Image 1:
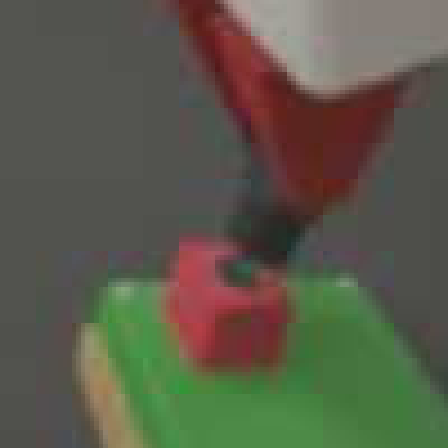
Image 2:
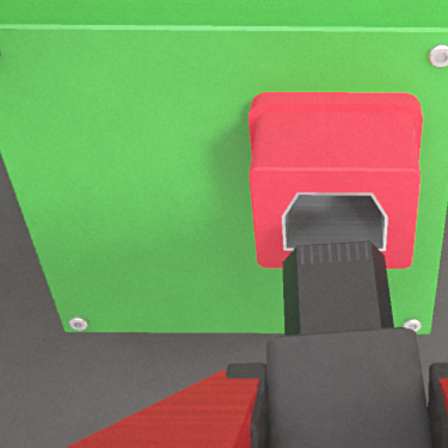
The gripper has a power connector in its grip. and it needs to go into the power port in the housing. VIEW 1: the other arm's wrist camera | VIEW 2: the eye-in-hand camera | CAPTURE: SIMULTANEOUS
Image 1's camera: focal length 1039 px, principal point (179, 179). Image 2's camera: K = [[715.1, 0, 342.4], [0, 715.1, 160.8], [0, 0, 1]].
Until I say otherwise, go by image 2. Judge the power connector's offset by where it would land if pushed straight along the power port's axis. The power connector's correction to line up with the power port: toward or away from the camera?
Toward
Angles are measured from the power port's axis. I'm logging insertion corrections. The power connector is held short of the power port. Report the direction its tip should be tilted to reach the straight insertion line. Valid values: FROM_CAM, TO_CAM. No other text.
FROM_CAM
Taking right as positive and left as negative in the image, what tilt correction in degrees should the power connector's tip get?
5°
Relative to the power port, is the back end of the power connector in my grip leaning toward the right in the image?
Yes
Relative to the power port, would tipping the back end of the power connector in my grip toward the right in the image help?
No
